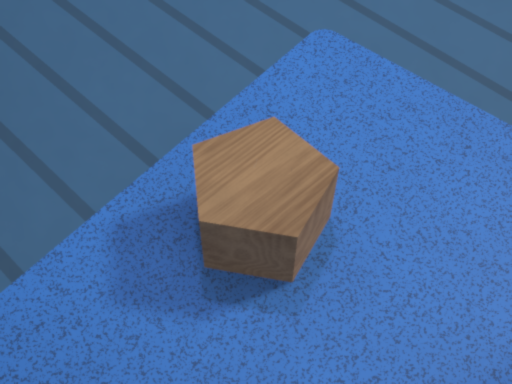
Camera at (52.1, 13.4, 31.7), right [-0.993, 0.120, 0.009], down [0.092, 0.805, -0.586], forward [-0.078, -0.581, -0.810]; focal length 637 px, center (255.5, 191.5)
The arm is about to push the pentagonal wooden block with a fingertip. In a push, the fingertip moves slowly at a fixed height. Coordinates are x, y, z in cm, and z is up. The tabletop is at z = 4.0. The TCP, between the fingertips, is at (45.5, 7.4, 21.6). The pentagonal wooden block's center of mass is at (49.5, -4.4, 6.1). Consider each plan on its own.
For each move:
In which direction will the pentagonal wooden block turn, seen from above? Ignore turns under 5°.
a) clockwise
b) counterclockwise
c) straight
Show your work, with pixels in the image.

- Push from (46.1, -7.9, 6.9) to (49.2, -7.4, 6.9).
Center of mass: (259, 200)
Path: (317, 131) to (258, 143)
Looking along the push, its line passes 3.0 cm right of the center of mass.
Pushing on the right turns it counterclockwise.
Answer: b

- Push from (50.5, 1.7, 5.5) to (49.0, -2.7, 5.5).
Center of mass: (259, 200)
Path: (255, 323) to (273, 235)
Looking along the push, its line passes 0.9 cm right of the center of mass.
Pushing on the right turns it counterclockwise.
Answer: b
